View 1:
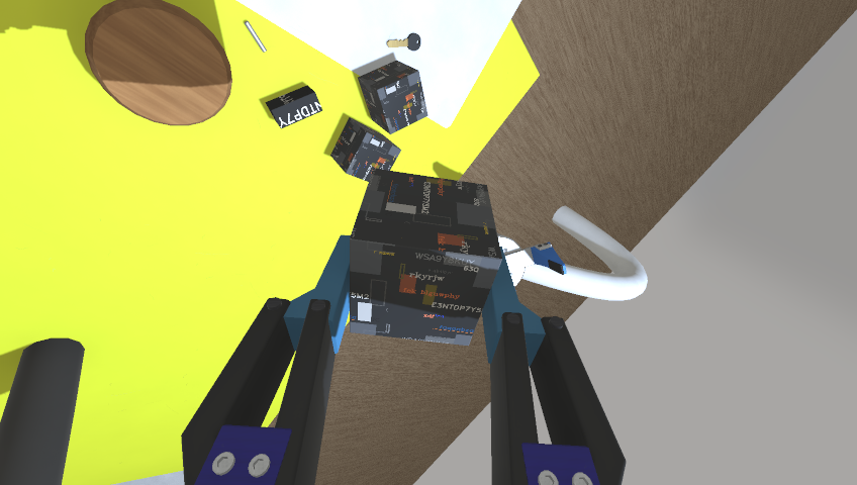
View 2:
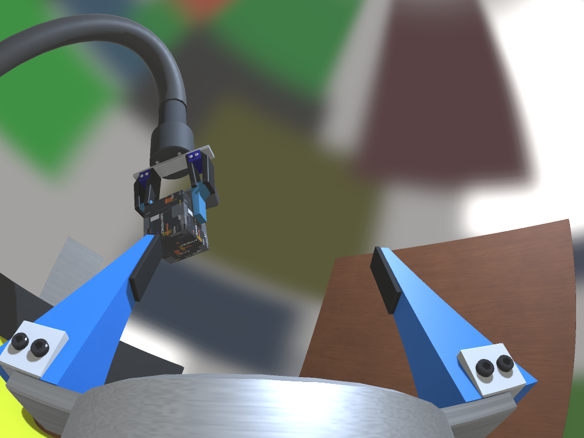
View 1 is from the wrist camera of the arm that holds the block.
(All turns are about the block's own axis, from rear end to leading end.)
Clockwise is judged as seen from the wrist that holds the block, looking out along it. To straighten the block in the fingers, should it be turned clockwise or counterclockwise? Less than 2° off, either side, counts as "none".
counterclockwise

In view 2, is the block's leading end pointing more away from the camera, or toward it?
toward

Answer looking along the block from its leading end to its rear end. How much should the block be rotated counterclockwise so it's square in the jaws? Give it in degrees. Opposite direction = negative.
-5

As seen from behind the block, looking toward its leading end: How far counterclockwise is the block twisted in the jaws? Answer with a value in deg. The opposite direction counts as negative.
-5
